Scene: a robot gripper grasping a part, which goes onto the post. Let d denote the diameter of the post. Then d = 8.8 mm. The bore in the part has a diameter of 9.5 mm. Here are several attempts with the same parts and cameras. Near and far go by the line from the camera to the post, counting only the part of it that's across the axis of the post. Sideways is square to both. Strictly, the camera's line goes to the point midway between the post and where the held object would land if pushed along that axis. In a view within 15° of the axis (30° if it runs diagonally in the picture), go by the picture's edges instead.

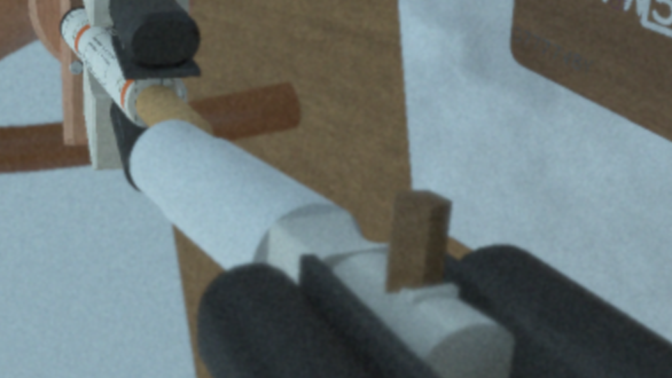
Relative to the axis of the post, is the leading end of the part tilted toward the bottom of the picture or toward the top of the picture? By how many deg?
0.8° down

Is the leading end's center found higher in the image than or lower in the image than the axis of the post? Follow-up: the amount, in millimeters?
0 mm

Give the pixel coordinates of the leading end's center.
(168, 159)

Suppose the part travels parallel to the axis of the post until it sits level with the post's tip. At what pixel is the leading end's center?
(153, 141)

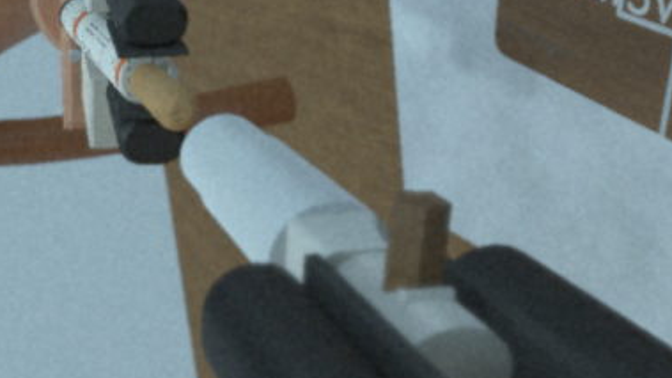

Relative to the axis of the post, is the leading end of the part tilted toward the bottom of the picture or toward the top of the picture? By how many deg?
0.0°

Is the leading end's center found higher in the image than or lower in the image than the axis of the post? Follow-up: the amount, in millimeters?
0 mm

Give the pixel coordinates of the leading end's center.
(221, 153)

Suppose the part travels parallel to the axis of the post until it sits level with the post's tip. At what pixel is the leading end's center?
(180, 114)

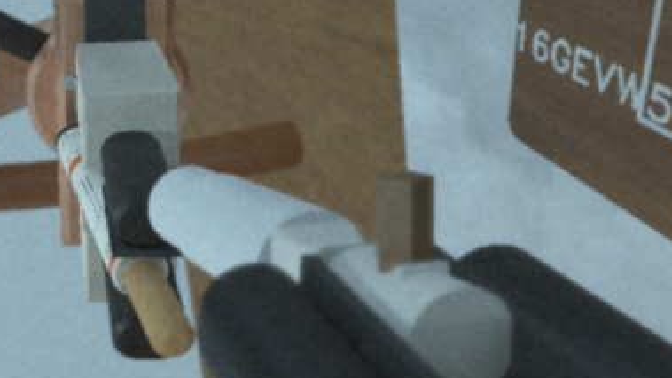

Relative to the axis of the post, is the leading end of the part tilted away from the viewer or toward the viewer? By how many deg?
6.8° away

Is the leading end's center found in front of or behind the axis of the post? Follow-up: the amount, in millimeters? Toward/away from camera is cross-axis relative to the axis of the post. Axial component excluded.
26 mm in front

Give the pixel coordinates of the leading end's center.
(187, 205)

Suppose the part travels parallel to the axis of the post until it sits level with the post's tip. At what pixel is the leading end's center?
(184, 201)

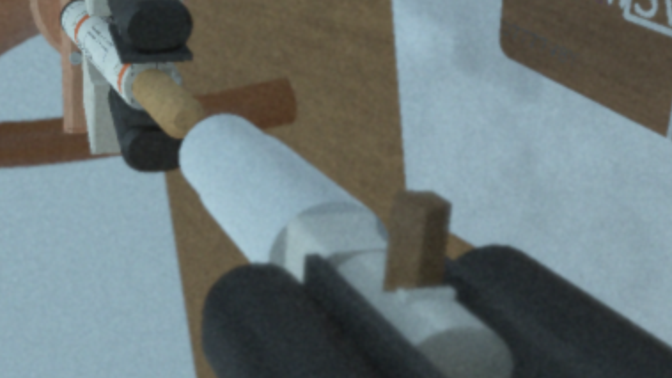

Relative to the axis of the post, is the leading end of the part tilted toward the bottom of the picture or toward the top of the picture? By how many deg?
0.0°

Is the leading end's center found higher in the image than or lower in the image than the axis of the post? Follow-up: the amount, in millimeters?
0 mm

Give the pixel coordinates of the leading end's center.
(220, 153)

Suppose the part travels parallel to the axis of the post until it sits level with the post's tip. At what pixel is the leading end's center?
(185, 120)

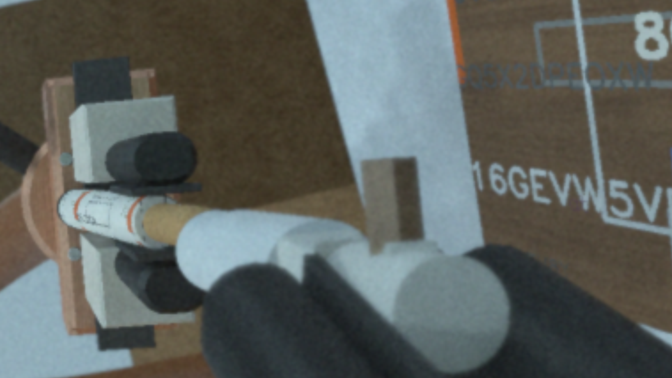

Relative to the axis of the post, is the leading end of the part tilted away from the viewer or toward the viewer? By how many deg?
2.0° away

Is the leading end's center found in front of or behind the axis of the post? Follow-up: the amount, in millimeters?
1 mm in front

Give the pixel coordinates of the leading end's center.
(215, 250)

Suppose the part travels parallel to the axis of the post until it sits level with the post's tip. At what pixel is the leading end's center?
(195, 246)

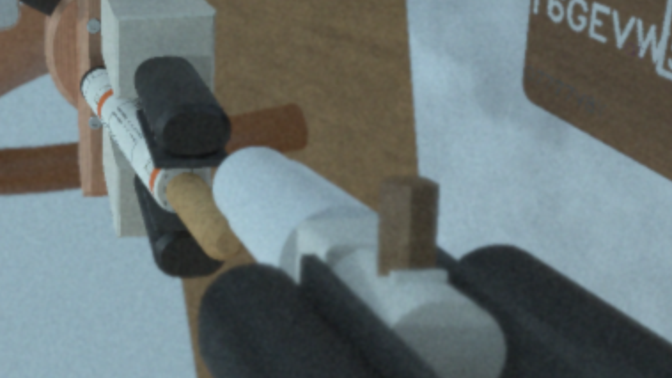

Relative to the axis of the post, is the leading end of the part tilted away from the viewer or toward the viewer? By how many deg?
9.6° away

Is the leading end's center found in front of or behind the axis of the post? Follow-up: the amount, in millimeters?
8 mm in front

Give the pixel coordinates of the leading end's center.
(254, 186)

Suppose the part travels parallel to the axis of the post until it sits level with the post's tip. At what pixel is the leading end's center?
(245, 178)

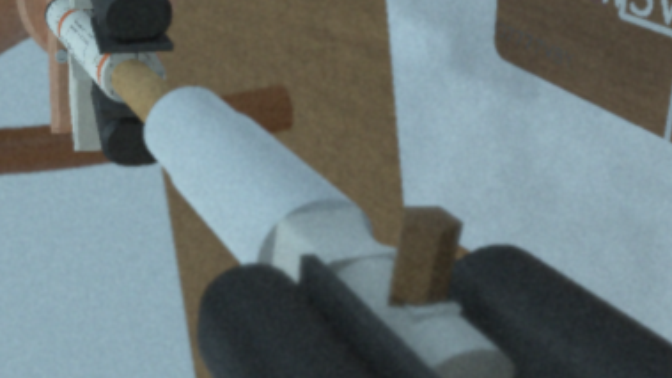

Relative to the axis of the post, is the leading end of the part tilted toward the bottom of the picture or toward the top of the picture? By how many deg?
7.1° up

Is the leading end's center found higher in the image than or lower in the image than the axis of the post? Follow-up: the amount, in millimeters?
2 mm higher

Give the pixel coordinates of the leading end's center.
(184, 125)

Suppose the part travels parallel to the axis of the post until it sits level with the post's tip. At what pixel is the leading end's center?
(157, 100)
